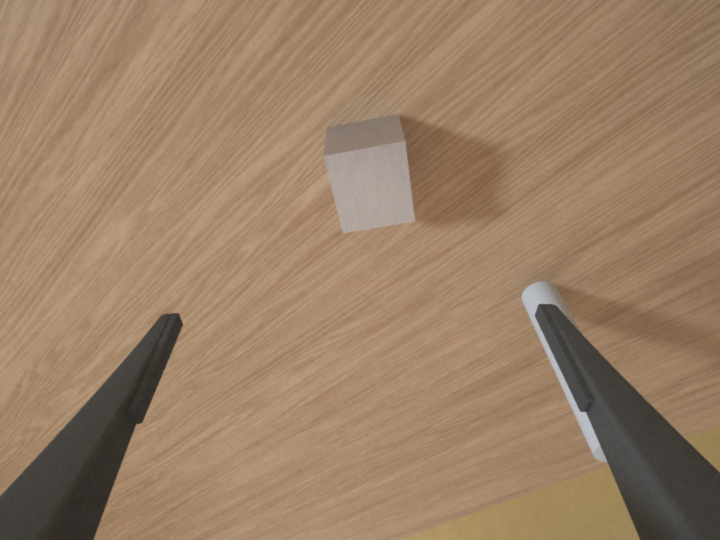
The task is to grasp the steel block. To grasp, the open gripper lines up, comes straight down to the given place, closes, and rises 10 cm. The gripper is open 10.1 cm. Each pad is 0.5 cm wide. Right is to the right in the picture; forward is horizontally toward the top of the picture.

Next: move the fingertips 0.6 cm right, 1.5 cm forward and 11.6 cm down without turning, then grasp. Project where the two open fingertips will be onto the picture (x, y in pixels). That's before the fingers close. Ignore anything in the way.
[260, 119] and [472, 114]

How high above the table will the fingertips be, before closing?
2.4 cm

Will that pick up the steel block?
No
